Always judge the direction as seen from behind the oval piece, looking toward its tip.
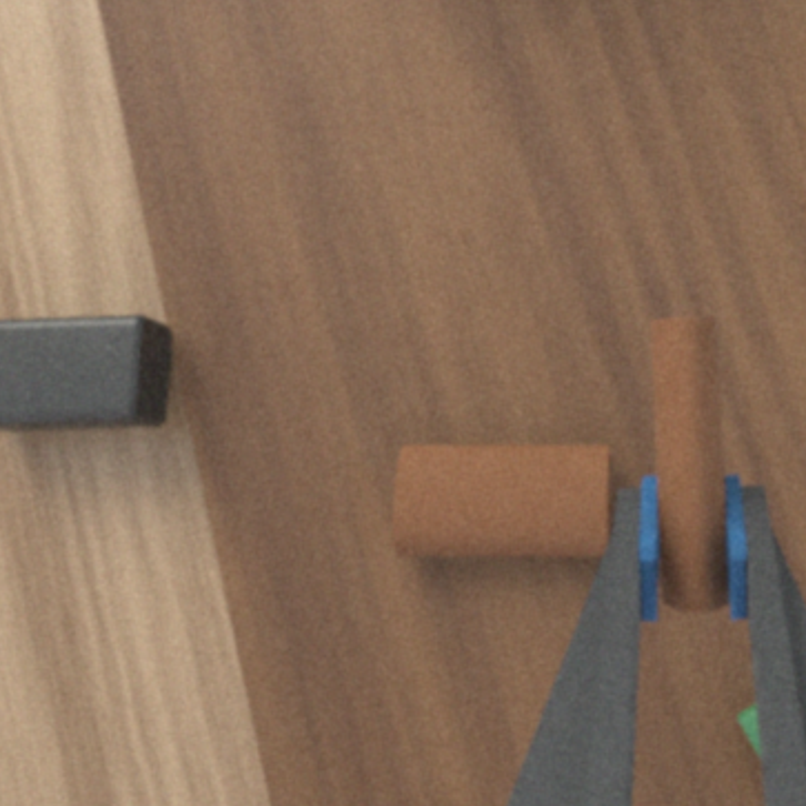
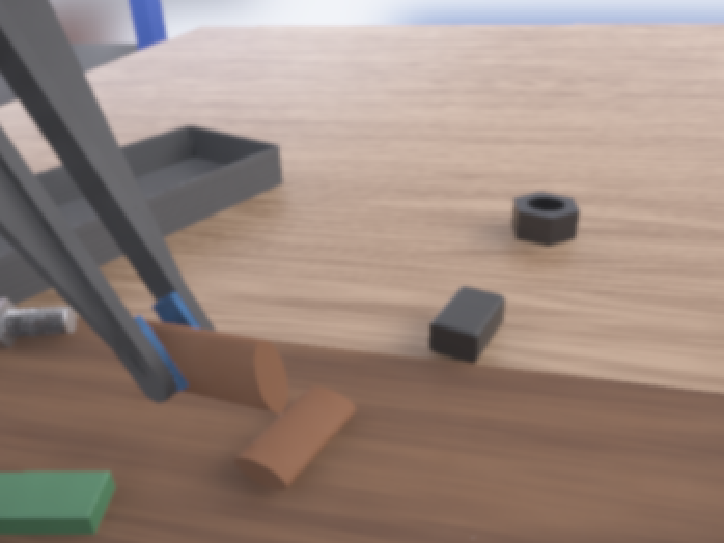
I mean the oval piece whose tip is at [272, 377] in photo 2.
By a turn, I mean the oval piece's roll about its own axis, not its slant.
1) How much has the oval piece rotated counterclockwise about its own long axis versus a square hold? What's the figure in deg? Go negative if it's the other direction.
-5
